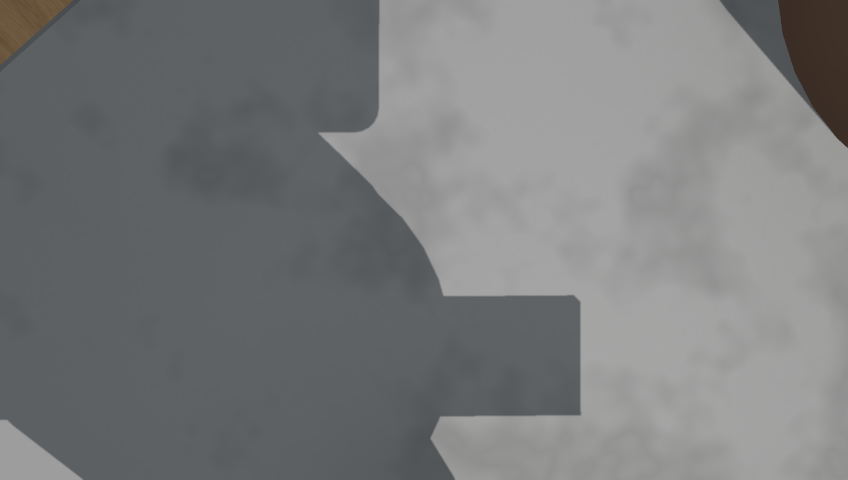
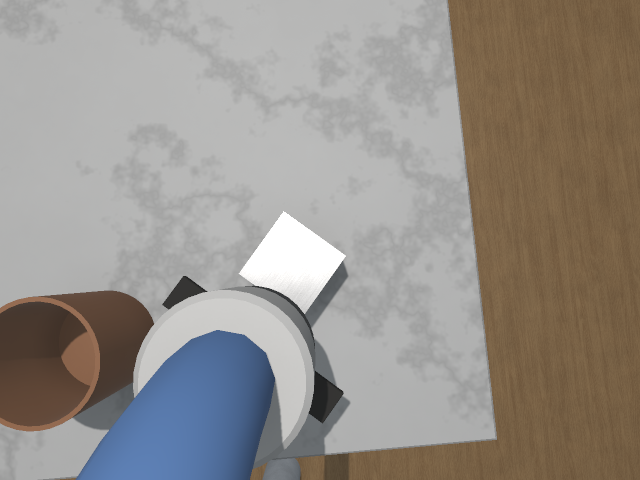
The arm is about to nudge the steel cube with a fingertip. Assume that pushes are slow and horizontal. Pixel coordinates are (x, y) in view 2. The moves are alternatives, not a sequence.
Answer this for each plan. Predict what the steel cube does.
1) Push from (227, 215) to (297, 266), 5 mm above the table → It slides along with almost no turn.
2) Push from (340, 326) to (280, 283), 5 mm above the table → It slides, and turns clockwise by about 40° (seen from above).
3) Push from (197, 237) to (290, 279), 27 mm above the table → It slides, and turns counterclockwise by about 30° (seen from above).
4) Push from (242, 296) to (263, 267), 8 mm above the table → It slides, and turns clockwise by about 10° (seen from above).
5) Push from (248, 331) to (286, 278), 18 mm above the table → It slides along with almost no turn.
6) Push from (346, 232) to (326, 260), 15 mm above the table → It slides, and turns clockwise by about 5° (seen from above).
